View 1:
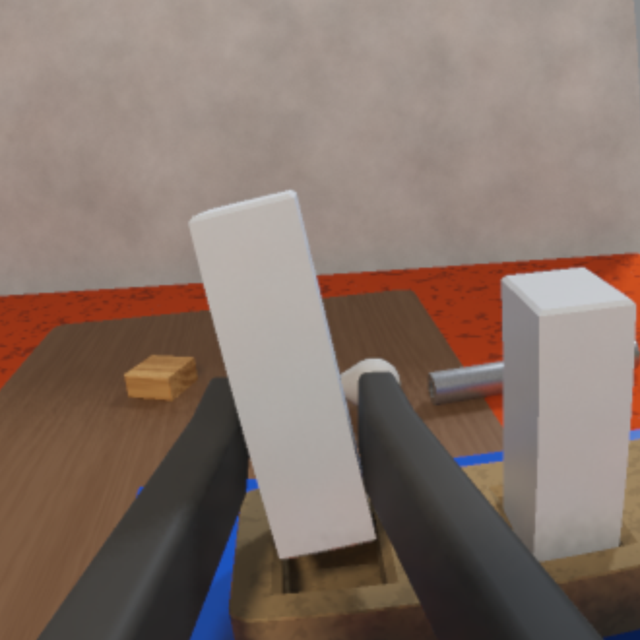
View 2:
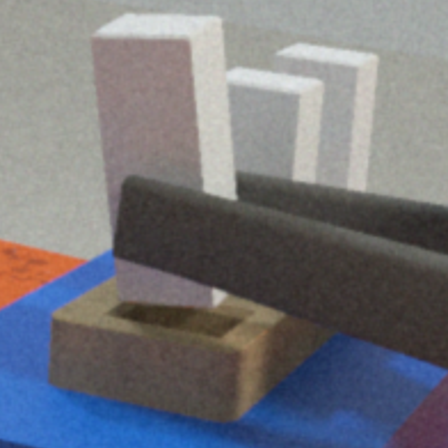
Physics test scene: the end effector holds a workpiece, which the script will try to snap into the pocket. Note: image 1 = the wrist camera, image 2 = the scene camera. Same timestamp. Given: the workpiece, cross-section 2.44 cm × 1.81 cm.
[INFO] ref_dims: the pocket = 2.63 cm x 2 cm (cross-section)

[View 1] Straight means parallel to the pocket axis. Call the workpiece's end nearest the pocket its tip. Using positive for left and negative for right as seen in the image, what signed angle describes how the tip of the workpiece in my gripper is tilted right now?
-8°

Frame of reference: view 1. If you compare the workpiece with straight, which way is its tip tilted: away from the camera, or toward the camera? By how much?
Toward the camera, 7 degrees
